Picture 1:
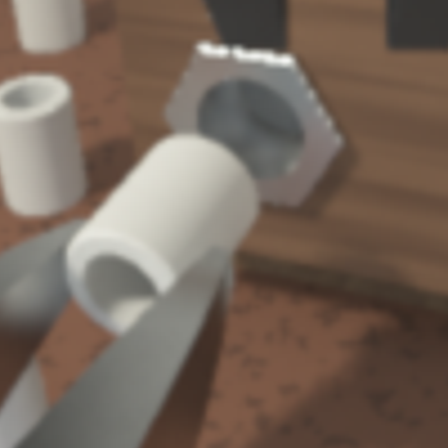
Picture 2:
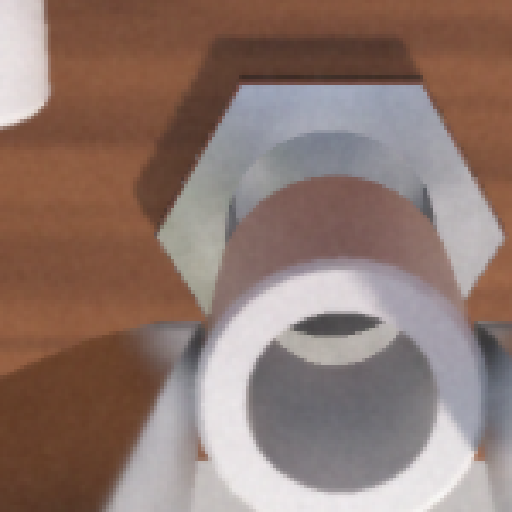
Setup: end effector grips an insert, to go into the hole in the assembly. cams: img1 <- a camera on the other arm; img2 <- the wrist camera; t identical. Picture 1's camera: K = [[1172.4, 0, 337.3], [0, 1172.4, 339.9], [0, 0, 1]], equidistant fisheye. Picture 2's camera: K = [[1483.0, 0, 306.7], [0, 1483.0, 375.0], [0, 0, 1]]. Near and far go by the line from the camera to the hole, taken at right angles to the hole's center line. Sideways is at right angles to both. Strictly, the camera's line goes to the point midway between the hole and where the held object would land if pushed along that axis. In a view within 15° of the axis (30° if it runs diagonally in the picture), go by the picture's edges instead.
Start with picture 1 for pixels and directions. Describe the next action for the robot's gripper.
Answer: It's lined up and straight, so guide it straight in.
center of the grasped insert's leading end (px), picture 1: (201,189)
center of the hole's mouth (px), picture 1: (249,130)
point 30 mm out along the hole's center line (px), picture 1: (178,217)
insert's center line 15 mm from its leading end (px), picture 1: (162,238)
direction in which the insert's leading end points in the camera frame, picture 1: [0.35, -0.63, 0.70]
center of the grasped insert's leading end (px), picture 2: (334,292)
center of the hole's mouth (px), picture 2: (330,236)
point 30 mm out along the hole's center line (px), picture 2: (335,321)
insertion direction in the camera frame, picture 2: [0.00, -0.33, 0.94]
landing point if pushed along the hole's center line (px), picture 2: (331,236)
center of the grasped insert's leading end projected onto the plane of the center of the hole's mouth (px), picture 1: (249,130)
